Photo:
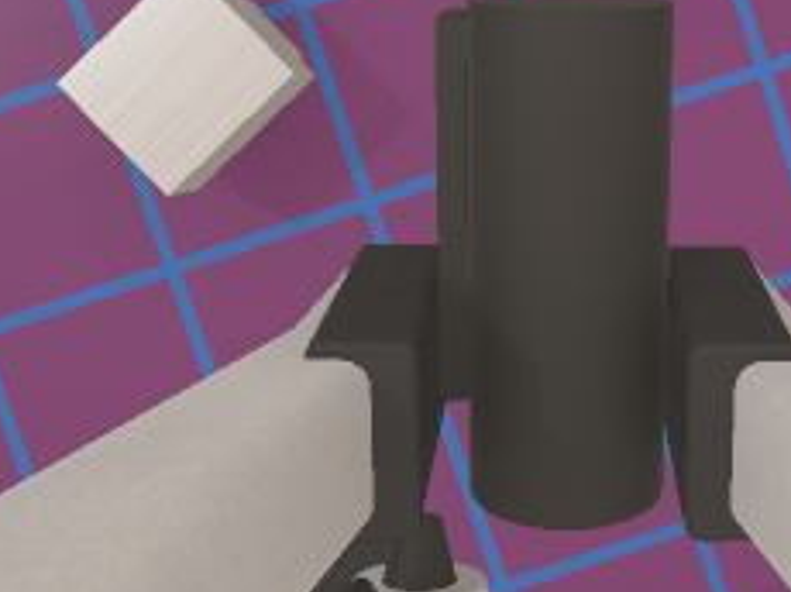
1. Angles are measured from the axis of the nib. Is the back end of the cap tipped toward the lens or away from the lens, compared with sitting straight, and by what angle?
Toward the lens, 11°

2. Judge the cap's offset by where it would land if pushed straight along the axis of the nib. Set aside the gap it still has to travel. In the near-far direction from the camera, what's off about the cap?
It's too near the camera.

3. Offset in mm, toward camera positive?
4 mm

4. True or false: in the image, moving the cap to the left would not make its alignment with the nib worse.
True
